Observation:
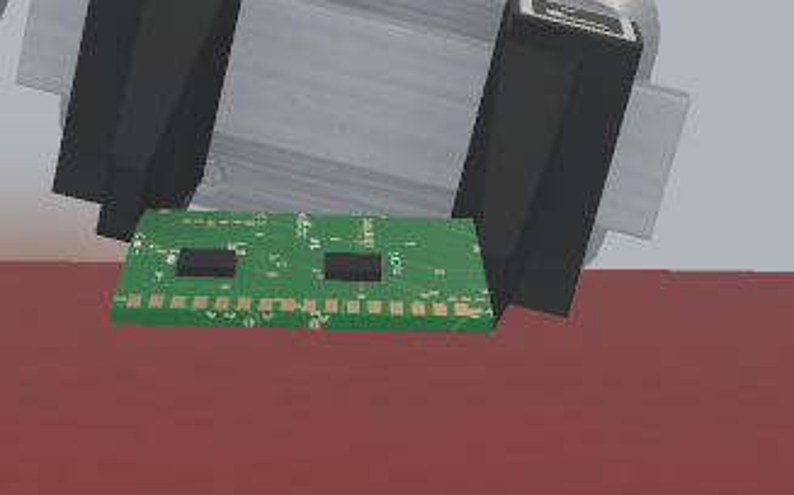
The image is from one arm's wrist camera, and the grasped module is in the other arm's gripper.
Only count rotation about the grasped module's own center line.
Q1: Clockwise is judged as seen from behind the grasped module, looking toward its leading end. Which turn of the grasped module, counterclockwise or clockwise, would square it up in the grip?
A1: counterclockwise

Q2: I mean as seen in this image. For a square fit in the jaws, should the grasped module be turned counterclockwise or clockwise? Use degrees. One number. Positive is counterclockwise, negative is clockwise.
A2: -11

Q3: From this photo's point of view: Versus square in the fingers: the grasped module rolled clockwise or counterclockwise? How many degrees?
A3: 11° counterclockwise
